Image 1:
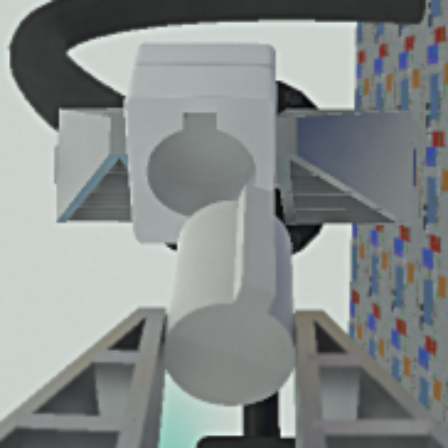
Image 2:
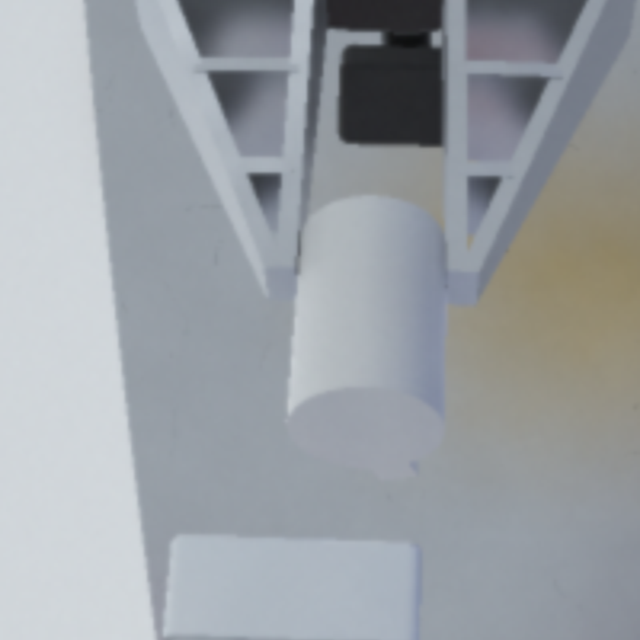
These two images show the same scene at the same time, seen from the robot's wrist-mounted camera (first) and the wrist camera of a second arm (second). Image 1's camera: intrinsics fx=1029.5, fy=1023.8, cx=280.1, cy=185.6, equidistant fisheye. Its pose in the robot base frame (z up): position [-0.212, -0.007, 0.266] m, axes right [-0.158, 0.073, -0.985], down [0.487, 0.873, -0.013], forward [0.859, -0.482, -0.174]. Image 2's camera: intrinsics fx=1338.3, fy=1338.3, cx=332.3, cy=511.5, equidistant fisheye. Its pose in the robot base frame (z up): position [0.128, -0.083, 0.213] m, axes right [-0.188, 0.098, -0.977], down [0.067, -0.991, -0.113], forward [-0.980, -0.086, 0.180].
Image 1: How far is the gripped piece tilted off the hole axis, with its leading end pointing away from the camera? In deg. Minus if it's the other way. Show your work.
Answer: If it were straight, the gripped piece would be seen about 38° from end-on
It's seen about 33° from end-on
Its back end leans 38 - 33 = 5° towards the camera, so its leading end points away from the camera
=> 5
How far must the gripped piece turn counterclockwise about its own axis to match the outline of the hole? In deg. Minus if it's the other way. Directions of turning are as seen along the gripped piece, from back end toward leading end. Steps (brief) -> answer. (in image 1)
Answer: Across its leading end, its midline runs from (180, 233) to (287, 265)
Matched to the hole, that would run from (178, 248) to (291, 250)
So it's rolled about 19° clockwise
=> 19
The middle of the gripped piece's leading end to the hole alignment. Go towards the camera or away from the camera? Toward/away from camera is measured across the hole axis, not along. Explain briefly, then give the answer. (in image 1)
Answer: Image 1: leading end at (234, 249), hole at (201, 174)
Image 2: leading end at (365, 429), hole at (303, 587)
Let g be the gap along the axis, d the offset away from image 1's camera, and s the offset to the right in image 1
s ≈ 7.2 mm
In image 1 it looks 13.1 mm out along the axis: 0.56 g + 0.83 d - 0.03 s = 13.1
In image 2 it looks 21.0 mm out along the axis: 0.95 g + 0.31 d + 0.05 s = 21.0
Solving: g = 21.1 mm, d = 1.8 mm
=> Towards
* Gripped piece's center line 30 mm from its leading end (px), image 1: (229, 351)
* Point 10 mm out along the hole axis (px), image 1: (198, 203)
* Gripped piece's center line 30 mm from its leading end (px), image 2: (373, 250)
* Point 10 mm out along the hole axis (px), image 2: (308, 514)
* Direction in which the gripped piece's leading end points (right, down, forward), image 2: [-0.05, 0.89, -0.46]
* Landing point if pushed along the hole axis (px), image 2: (359, 583)
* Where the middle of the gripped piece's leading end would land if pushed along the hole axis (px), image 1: (237, 183)
